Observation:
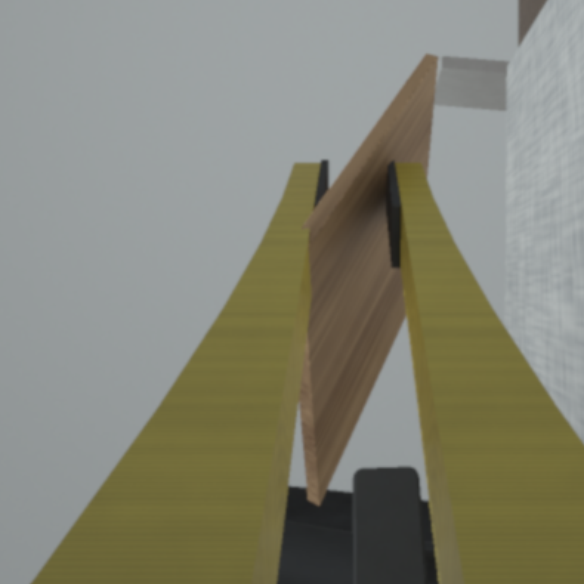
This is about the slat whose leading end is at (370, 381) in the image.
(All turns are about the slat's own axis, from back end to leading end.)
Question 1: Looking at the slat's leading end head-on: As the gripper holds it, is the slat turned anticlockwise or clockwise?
Anticlockwise
